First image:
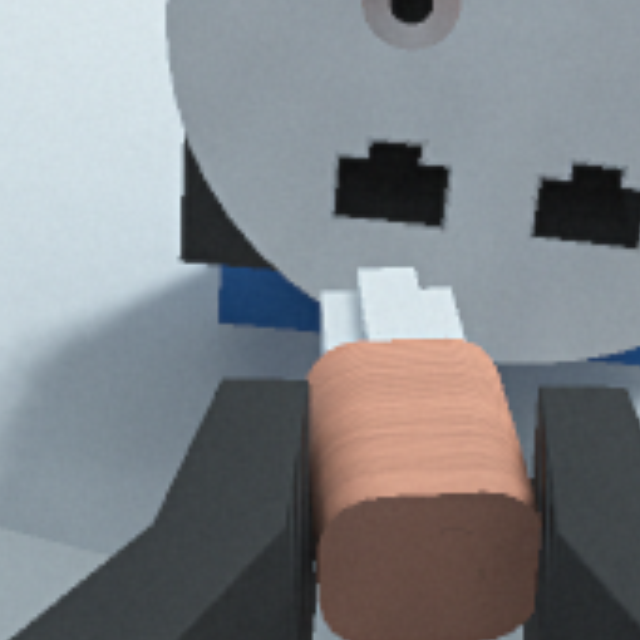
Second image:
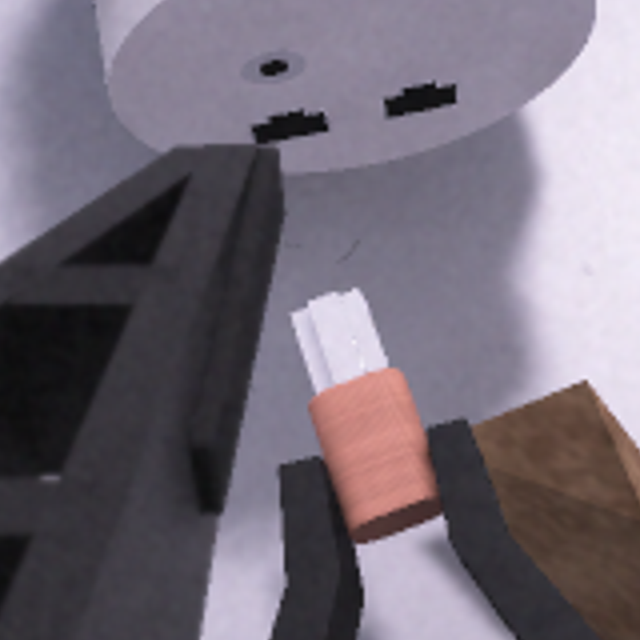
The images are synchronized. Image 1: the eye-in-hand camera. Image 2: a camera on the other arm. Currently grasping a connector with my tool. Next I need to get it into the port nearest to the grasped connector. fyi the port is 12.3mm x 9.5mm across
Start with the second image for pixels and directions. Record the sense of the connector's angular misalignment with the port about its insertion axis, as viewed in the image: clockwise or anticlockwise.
anticlockwise

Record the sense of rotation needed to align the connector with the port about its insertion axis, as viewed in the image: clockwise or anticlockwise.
clockwise

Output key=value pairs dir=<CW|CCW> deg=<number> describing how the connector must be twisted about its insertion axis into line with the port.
dir=CW deg=5

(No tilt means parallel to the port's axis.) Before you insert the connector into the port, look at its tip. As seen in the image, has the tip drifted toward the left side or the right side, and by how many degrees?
The left side, 7 degrees

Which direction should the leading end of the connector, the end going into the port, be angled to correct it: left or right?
right

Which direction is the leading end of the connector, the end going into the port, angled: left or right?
left

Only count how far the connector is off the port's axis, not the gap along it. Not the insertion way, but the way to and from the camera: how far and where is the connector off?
0.9 mm too close to the camera

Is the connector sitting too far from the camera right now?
No

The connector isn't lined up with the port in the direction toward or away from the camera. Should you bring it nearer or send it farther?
Farther
